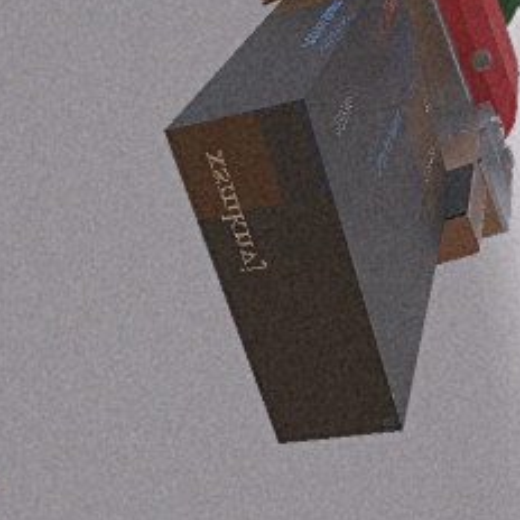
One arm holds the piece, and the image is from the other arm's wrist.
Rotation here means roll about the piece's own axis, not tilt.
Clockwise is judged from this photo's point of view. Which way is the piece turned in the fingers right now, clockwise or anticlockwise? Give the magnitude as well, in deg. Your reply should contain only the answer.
7° clockwise
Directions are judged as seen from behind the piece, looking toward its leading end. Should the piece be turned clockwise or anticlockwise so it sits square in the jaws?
clockwise
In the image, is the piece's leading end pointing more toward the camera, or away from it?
toward
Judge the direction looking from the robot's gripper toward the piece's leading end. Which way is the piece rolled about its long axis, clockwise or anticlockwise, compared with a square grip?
anticlockwise
